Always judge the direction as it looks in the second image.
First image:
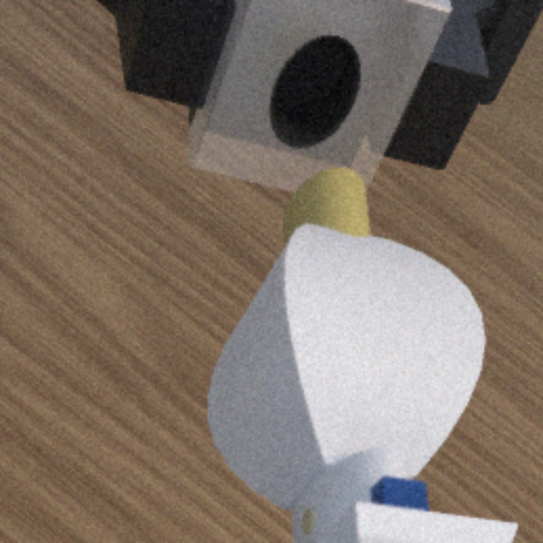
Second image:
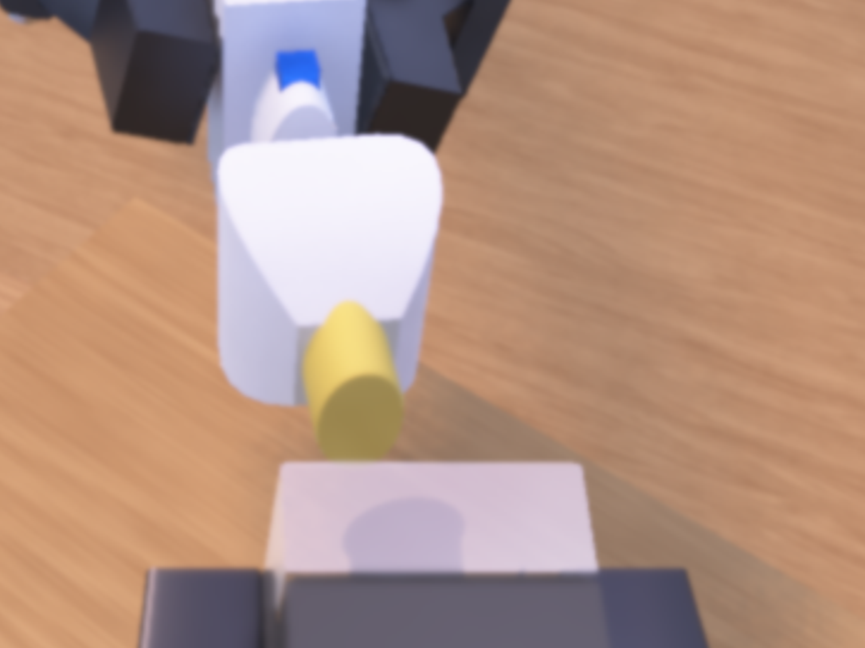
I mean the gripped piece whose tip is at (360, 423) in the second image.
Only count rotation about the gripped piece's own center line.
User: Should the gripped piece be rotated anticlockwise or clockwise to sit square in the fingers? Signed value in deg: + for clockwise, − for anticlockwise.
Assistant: 17
